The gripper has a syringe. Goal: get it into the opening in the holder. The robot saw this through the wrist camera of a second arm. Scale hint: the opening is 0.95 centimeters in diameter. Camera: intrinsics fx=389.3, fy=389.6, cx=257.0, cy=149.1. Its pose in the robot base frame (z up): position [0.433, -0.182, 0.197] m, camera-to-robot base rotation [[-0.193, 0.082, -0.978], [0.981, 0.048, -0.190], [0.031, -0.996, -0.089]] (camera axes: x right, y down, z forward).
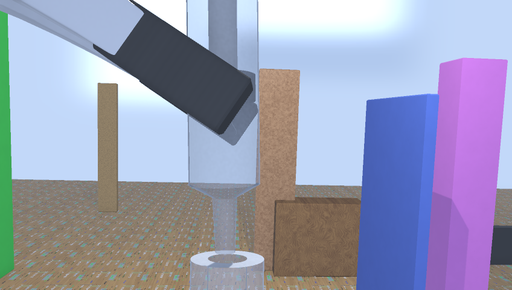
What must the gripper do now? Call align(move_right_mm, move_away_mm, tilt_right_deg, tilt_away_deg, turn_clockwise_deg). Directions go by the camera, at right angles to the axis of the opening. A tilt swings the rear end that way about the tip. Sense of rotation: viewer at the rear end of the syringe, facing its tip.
align(0.6, 3.7, 2, 3, 0)
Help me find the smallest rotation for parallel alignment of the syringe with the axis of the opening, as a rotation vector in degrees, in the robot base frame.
[-1, -3, 0]
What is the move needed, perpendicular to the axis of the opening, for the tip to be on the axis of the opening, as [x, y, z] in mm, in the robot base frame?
[-3.7, -0.4, -0.5]
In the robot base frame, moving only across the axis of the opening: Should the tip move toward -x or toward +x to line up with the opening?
-x
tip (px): (225, 251)
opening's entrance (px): (227, 258)
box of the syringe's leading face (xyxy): [215, 249, 235, 254]
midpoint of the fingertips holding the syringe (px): (241, 118)
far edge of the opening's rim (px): (227, 253)
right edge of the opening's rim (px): (247, 258)
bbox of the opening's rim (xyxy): [207, 253, 247, 263]
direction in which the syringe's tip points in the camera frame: [0.01, 1.00, 0.01]
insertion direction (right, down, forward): [-0.02, 1.00, -0.04]
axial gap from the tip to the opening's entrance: 2.4 mm
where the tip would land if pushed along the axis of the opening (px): (225, 262)
